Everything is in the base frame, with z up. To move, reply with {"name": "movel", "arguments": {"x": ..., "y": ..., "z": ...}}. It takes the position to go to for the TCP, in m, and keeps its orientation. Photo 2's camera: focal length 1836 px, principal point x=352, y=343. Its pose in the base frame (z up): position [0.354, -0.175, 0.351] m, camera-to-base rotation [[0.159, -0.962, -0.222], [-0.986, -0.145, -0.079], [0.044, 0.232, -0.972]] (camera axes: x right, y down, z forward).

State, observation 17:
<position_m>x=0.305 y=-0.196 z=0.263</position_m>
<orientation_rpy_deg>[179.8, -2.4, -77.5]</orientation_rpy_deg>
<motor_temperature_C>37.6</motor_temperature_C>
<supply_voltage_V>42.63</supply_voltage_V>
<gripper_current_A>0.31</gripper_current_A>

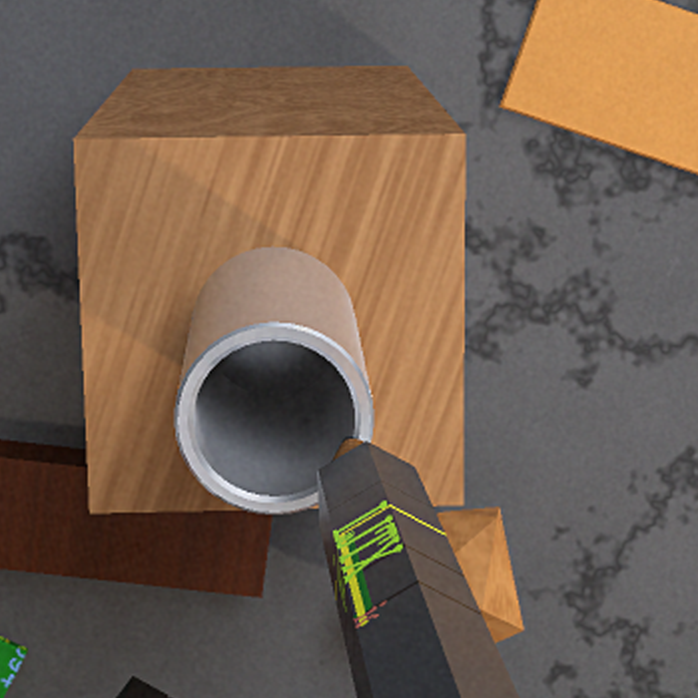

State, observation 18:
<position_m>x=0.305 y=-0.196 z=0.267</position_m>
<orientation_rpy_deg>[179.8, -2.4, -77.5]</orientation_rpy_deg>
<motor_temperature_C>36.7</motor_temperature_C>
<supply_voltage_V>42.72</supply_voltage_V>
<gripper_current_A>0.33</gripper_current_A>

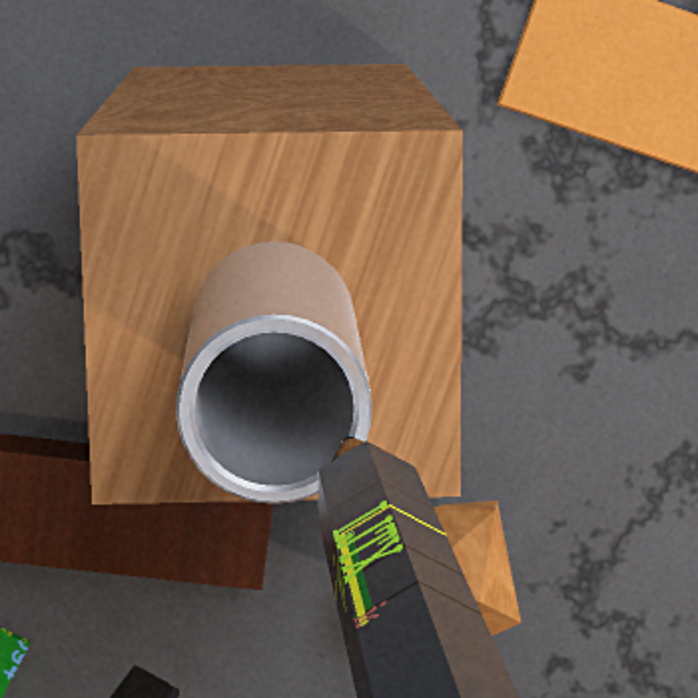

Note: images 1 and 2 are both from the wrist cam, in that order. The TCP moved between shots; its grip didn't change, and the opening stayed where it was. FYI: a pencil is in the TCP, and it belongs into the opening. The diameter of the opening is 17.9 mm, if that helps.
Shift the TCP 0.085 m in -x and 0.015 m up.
{"name": "movel", "arguments": {"x": 0.220, "y": -0.196, "z": 0.282}}
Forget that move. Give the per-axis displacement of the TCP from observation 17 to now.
x=0.000 y=0.000 z=0.004
